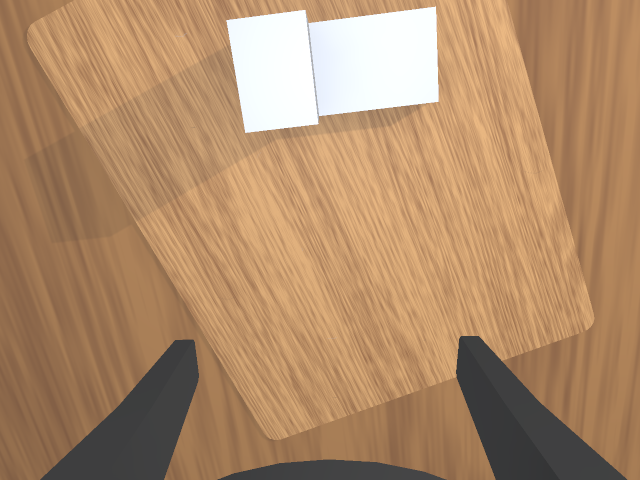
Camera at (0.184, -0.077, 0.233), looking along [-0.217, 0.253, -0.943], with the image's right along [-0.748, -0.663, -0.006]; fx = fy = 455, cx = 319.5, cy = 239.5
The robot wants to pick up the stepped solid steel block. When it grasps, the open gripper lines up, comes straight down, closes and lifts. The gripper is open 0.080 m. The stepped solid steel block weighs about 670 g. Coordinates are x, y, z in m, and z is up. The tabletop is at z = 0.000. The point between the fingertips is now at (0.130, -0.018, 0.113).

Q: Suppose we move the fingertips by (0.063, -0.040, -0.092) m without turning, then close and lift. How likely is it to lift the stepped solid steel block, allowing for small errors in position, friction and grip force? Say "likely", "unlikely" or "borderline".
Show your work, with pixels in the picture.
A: Open fingertips: (189, 102) and (368, 98)
Their height above the table: 0.021 m
Way in: clear.
The fingers overlap it by 0.031 m from their tips.
Width at the pads: 0.029 m
Once gripped, the pads press on it head-on.
Weight: about 670 g
Center of mass: (310, 71), 0.017 m horizontally from the middle of where it's gripped
The pads can hold that.
Answer: likely

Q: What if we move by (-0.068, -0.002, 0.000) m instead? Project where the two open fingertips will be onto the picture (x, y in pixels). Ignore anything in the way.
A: (363, 468) and (600, 466)

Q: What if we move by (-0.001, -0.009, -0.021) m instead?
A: (232, 307) and (462, 304)

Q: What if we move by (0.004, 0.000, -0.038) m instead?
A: (213, 294) and (422, 292)

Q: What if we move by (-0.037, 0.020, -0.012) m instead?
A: (256, 432) and (478, 430)

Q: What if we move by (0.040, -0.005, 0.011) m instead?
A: (72, 283) and (377, 279)

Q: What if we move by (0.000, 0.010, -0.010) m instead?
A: (187, 360) and (428, 357)

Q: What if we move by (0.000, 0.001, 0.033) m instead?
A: (159, 439) and (493, 436)
